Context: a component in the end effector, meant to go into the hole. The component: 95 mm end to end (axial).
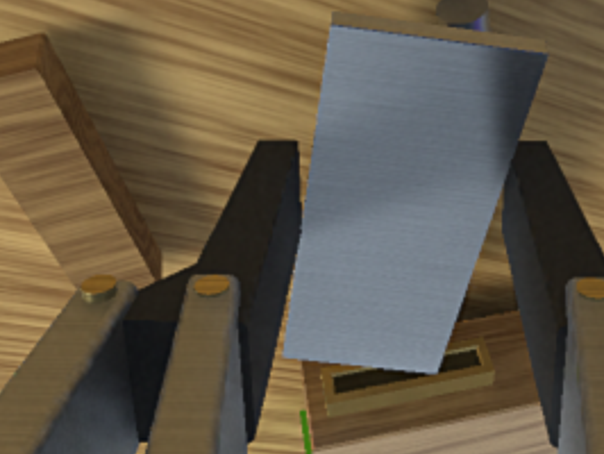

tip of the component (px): (360, 358)
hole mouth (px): (407, 369)
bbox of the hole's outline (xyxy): [332, 347, 481, 392]
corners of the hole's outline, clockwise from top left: (332, 375), (476, 347), (481, 363), (335, 392)
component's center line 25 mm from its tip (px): (376, 293)
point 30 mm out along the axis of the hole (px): (407, 298)
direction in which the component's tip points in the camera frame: [-0.15, 0.77, 0.61]
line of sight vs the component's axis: 34°
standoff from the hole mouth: 12 mm
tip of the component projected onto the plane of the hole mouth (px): (361, 384)

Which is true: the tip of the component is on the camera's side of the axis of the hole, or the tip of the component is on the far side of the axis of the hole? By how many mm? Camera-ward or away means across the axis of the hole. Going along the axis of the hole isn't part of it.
4 mm to the camera's side

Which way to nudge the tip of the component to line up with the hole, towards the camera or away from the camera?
away

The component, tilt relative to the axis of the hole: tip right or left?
left

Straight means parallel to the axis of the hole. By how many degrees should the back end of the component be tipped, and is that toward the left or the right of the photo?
10°, toward the left.

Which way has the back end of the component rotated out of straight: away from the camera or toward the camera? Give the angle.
Away from the camera, 2°

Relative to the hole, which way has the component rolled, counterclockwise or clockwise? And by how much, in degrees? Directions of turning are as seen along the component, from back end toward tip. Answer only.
13° clockwise

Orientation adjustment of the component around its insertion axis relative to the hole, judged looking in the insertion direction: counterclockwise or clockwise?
counterclockwise
